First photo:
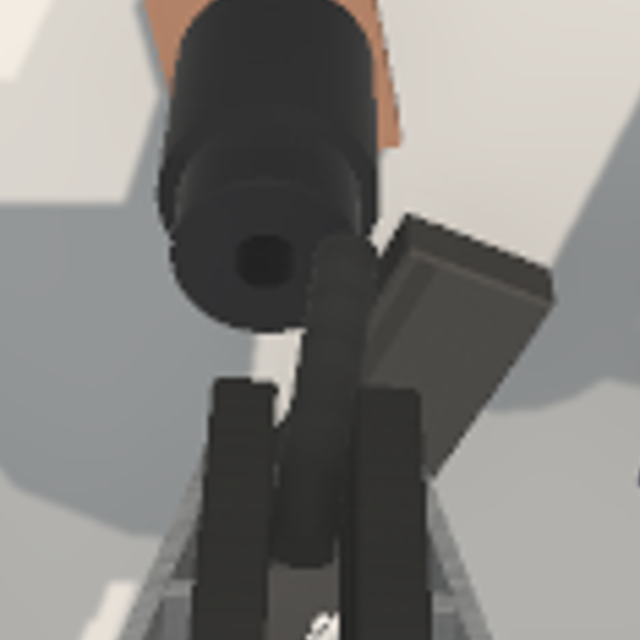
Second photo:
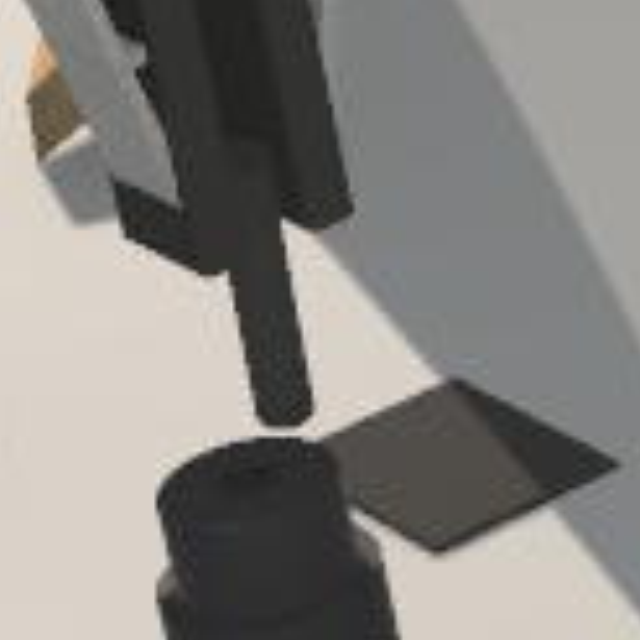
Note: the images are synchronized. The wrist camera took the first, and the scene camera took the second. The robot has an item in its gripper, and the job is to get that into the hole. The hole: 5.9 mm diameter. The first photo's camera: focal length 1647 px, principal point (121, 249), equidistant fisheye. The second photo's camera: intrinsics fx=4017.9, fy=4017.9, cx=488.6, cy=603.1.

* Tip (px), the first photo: (347, 253)
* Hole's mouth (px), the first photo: (265, 261)
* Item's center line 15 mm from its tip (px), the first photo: (325, 397)
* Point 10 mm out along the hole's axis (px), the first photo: (261, 331)
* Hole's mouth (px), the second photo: (246, 479)
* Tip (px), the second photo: (285, 409)
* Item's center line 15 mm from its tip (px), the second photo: (261, 285)
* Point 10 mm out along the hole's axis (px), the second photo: (224, 381)
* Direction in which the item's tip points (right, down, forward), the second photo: [0.10, 0.70, 0.71]
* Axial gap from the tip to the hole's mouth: 2.9 mm
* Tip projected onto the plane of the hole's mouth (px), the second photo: (291, 438)
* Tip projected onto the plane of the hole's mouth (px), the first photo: (347, 233)
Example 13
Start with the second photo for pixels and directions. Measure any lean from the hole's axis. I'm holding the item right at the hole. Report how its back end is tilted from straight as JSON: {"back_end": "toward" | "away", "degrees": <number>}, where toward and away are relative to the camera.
{"back_end": "toward", "degrees": 16.2}
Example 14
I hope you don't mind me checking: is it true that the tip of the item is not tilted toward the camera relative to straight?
Yes
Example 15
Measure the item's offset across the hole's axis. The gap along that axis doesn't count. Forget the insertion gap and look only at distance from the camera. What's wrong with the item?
Too far from the camera.
